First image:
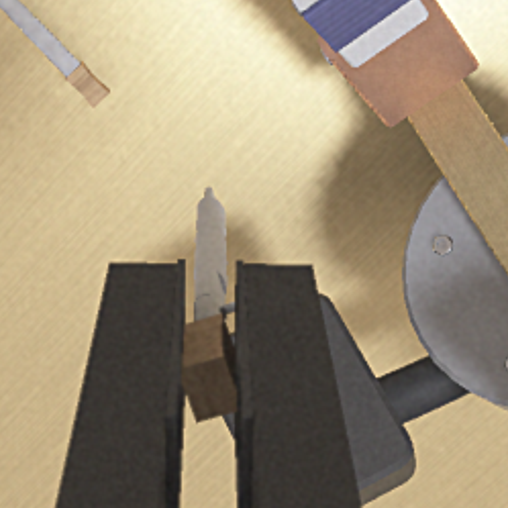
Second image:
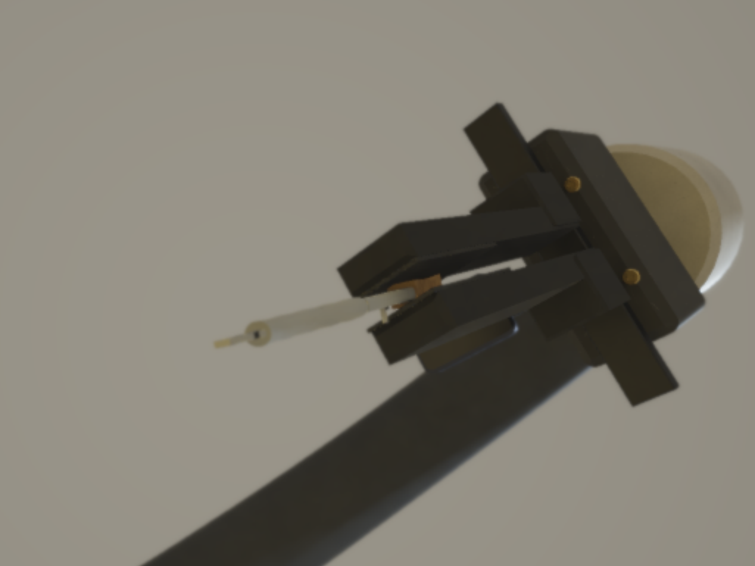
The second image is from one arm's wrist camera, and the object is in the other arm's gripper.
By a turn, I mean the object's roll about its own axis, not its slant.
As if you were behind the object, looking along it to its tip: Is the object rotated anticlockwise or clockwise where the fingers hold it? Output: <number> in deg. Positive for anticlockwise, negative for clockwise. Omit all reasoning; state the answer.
18.6
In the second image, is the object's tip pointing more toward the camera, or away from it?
Toward
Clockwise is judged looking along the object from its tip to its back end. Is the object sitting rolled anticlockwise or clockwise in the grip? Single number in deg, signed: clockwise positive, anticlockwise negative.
18.6
